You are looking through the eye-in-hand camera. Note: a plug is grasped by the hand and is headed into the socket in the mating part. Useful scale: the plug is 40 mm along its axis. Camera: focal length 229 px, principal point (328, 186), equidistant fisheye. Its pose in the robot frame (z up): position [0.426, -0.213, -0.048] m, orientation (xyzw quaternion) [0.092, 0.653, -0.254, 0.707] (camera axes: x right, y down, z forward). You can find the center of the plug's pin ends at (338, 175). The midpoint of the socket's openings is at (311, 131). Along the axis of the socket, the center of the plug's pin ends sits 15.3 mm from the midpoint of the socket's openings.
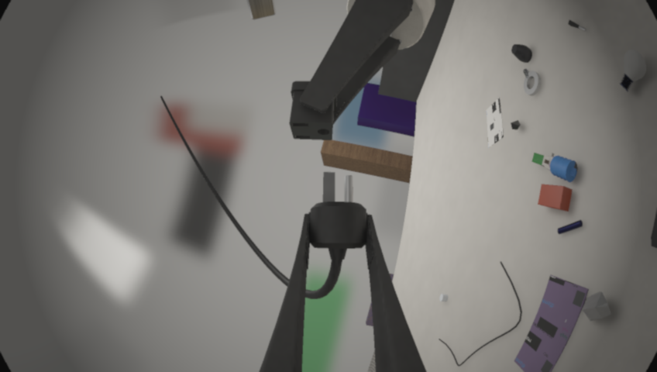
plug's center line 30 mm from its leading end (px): (337, 229)
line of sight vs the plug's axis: 72 degrees
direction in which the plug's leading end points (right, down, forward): [0.02, -0.97, 0.26]
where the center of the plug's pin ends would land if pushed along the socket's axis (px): (339, 150)
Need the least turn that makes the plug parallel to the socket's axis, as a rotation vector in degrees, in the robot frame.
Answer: [2, 0, 0]
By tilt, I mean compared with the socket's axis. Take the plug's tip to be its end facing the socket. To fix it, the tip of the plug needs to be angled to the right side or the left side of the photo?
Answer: It needs to be angled to the right side.
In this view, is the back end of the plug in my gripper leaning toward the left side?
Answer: No
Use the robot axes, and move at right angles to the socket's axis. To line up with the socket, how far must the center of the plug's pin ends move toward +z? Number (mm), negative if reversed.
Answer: 12
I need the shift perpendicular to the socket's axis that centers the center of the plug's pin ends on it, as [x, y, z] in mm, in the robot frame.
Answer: [-22.1, 7.9, 12.5]
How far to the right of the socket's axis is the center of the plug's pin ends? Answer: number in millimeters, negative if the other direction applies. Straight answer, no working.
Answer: 15
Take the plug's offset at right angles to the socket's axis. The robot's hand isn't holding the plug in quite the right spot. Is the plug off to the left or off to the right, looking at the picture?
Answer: It's off to the right.
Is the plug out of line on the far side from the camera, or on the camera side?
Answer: On the far side from the camera, 22 mm.
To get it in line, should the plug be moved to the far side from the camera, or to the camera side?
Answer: To the camera side, 22 mm.
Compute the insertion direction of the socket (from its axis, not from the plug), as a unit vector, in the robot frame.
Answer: [-0.23, -0.95, 0.19]
